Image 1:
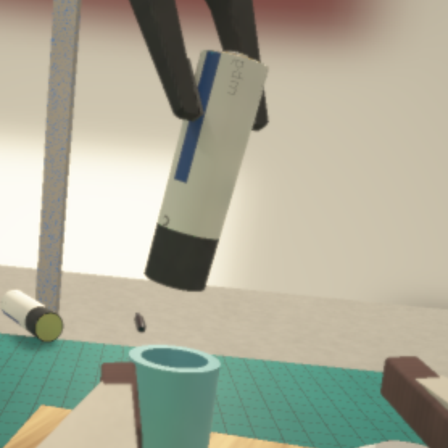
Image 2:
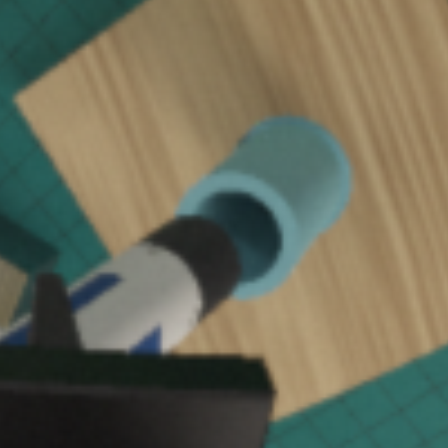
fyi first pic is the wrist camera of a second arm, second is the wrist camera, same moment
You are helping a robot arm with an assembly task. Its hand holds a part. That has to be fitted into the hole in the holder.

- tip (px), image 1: [174, 282]
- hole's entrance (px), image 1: [174, 357]
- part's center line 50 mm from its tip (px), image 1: [216, 127]
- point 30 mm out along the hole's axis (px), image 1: [184, 272]
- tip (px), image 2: [197, 259]
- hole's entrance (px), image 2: [234, 237]
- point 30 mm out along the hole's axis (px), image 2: [189, 283]
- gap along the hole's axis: 27 mm
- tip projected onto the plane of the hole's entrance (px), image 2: [237, 220]
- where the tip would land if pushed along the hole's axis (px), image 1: [164, 359]
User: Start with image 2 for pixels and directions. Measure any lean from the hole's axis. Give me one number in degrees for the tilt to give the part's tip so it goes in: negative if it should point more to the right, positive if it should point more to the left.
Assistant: +8°
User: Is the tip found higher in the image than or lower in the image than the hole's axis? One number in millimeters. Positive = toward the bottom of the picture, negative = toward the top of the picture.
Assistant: -4
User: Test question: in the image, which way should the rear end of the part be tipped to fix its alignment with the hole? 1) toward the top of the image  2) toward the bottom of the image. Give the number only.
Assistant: 1
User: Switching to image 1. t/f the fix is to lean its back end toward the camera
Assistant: false
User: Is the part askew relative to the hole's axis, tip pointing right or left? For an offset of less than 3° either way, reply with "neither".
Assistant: left
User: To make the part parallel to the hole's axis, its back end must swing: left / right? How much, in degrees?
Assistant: left, 8°
